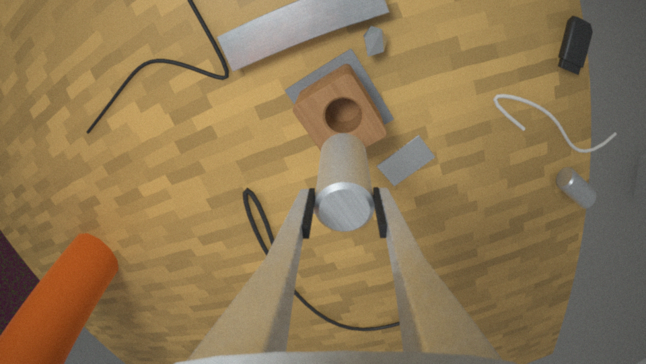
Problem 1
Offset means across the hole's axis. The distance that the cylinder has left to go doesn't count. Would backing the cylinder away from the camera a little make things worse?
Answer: Yes
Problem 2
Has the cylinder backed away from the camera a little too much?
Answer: Yes
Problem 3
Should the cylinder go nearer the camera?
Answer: Yes
